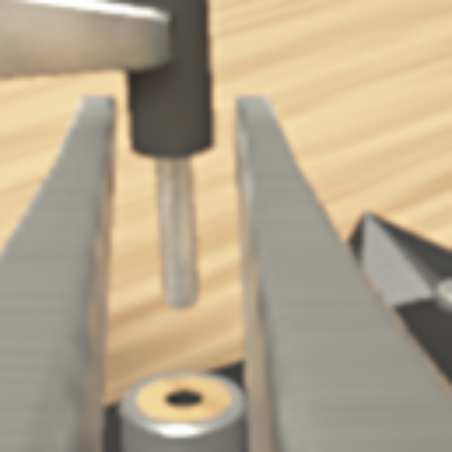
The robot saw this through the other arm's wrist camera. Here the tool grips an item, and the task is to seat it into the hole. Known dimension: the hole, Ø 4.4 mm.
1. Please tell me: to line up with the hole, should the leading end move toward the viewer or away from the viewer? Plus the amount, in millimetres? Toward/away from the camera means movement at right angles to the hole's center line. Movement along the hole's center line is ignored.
2.7 mm toward
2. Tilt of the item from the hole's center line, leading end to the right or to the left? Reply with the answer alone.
Right
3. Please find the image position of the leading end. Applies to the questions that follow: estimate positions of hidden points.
x=181, y=304
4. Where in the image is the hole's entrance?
x=183, y=399
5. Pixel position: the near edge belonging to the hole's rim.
x=184, y=408
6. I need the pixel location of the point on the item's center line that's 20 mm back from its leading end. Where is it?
x=171, y=126
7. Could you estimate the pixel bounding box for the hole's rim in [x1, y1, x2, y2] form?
[163, 389, 204, 408]
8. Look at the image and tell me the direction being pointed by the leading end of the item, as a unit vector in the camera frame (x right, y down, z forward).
[0.05, 0.96, 0.28]
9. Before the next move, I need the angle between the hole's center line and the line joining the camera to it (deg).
61
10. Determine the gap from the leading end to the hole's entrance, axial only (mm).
10.1
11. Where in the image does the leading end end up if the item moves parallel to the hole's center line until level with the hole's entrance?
x=183, y=387
